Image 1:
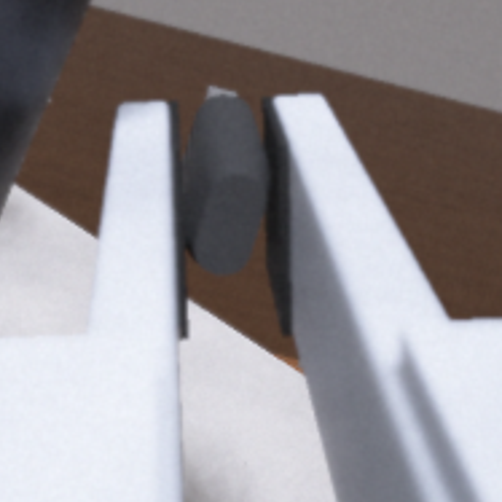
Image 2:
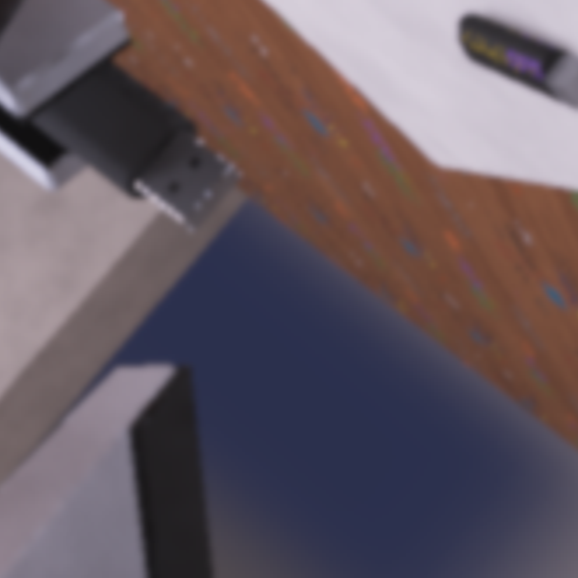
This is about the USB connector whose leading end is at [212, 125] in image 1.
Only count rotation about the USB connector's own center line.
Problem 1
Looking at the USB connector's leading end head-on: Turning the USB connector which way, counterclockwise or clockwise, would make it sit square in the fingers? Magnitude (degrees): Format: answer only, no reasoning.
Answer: Clockwise, 17.9°

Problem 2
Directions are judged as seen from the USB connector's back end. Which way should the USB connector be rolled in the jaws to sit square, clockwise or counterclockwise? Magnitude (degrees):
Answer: Counterclockwise, 17.9°

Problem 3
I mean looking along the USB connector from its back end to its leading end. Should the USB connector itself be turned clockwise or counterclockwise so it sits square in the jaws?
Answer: Counterclockwise

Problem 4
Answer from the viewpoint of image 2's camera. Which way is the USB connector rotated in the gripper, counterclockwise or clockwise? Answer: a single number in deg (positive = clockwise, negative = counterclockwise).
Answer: -17.9
